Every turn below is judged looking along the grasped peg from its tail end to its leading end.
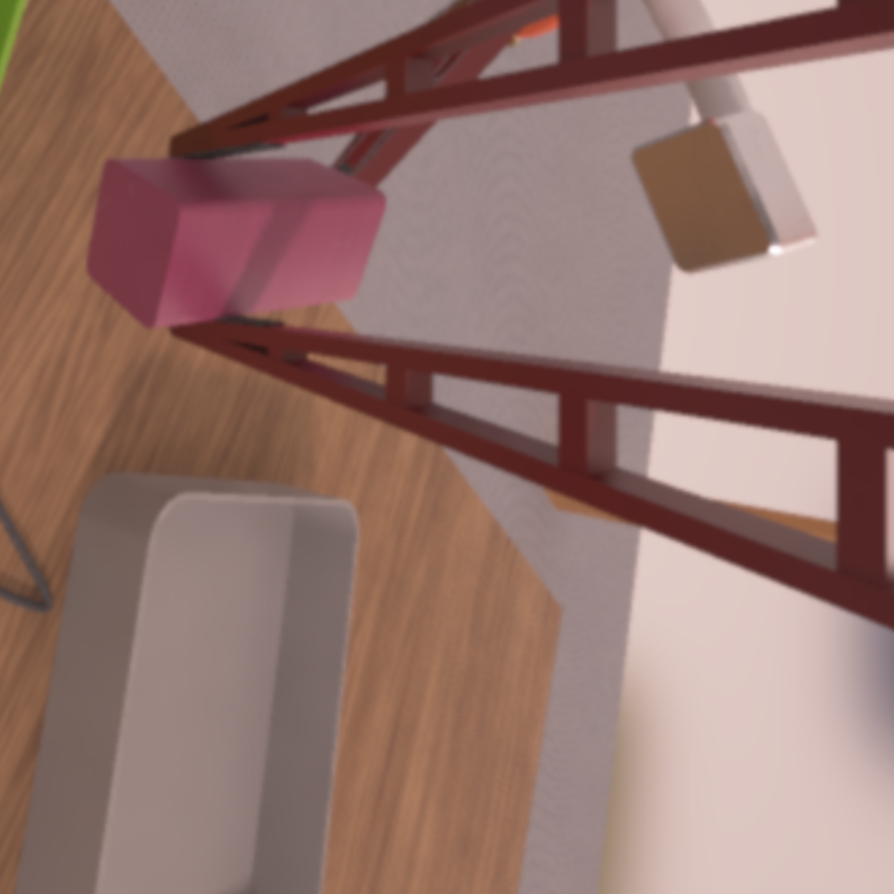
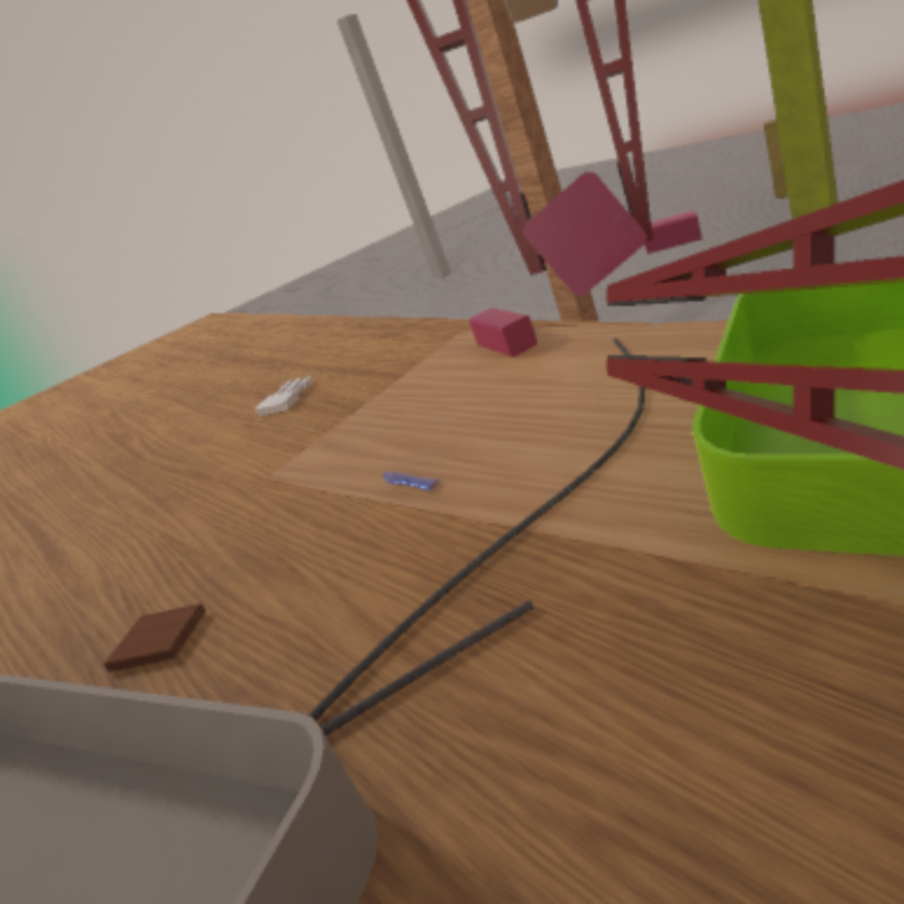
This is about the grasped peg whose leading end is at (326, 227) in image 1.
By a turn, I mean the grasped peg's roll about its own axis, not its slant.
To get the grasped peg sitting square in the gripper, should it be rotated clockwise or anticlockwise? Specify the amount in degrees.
Anticlockwise, 24°
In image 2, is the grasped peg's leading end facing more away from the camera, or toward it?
Toward
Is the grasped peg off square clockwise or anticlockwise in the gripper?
Clockwise
